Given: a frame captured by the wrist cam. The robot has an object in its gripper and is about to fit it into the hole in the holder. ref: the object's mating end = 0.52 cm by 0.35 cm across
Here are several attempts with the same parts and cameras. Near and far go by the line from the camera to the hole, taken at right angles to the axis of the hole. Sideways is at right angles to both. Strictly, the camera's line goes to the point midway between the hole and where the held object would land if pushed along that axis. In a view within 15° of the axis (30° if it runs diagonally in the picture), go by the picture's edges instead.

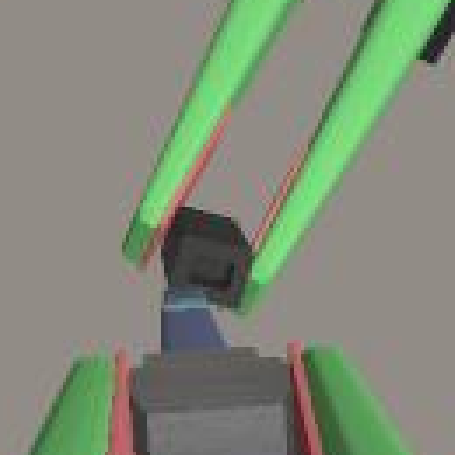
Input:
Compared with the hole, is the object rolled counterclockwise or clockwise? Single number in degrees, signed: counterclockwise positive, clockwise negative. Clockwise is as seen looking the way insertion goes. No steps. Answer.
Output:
19.3

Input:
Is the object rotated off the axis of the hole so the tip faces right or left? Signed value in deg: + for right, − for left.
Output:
0.8

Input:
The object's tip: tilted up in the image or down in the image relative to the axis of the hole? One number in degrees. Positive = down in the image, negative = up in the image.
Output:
2.0

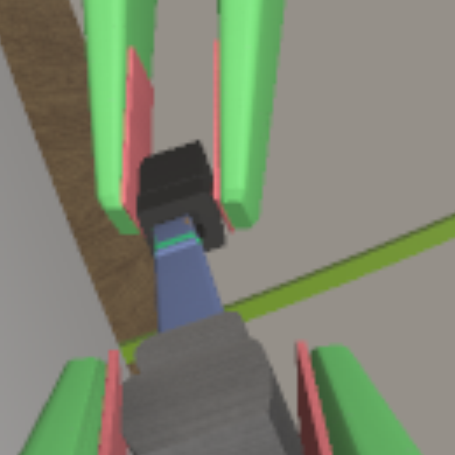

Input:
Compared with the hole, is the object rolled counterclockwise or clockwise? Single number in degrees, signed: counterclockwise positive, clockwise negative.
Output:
0.8

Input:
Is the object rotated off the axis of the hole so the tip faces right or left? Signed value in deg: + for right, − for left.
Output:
-2.5

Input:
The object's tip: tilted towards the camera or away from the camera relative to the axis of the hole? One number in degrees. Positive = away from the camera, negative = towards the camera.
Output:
0.8

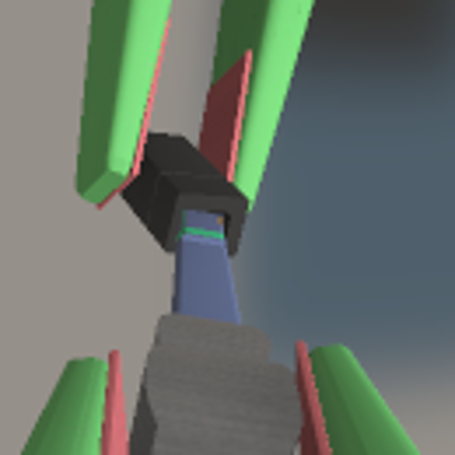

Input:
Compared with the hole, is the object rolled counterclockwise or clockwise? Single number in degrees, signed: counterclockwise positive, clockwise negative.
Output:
2.0

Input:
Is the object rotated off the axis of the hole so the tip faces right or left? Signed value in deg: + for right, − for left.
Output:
13.5

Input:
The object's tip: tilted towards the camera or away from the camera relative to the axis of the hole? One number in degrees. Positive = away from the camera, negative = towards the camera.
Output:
16.2
